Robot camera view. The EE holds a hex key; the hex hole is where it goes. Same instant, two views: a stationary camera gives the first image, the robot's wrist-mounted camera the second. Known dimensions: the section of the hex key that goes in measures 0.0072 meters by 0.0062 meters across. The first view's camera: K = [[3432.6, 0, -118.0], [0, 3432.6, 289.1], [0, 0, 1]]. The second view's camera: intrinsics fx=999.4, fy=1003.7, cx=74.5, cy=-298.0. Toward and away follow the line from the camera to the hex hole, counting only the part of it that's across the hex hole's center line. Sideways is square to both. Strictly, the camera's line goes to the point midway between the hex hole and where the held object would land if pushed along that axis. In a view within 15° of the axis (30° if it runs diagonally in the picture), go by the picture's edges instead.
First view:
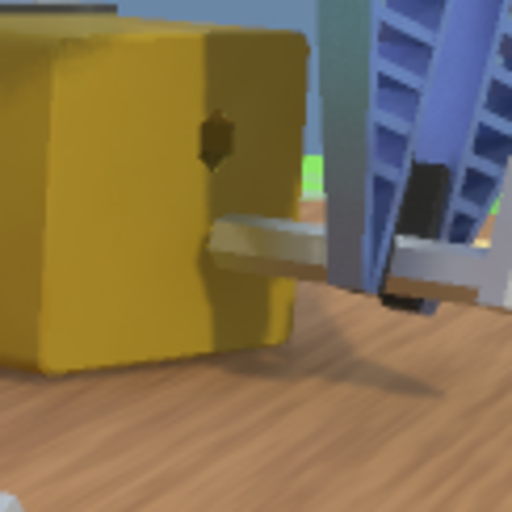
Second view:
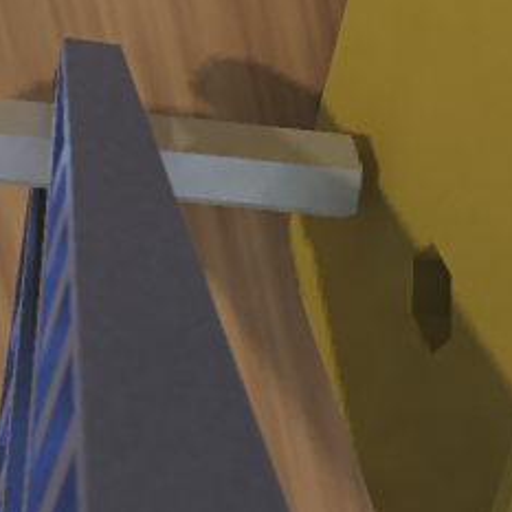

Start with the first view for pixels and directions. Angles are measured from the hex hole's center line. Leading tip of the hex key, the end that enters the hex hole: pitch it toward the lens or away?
Away

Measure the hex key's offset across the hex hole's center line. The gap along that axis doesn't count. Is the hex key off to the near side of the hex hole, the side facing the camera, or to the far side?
far

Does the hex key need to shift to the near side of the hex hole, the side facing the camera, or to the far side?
near

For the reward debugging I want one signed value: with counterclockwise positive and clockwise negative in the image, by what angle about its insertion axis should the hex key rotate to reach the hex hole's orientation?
16.3°

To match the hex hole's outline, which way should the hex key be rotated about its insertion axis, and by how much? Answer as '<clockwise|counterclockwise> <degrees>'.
counterclockwise 16.3

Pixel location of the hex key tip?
(222, 240)

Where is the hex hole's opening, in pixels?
(216, 140)

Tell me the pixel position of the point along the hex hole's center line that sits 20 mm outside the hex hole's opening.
(346, 155)

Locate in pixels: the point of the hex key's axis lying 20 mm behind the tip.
(356, 259)

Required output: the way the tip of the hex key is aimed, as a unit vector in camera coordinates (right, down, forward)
[-0.76, -0.13, 0.64]

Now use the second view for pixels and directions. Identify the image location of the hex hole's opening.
(428, 295)

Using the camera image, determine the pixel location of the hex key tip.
(350, 176)

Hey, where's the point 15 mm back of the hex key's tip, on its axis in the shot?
(184, 159)

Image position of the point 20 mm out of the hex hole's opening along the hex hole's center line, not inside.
(175, 264)

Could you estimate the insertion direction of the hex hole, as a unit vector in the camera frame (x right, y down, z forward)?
[0.98, 0.17, 0.09]

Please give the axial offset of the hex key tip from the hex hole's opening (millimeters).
2.2 mm

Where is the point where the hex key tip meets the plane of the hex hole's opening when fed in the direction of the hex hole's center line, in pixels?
(374, 179)

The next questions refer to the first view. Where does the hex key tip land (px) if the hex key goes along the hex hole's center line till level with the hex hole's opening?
(207, 238)

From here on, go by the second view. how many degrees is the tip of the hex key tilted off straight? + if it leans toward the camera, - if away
+1.8°

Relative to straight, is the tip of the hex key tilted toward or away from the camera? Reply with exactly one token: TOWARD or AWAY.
TOWARD
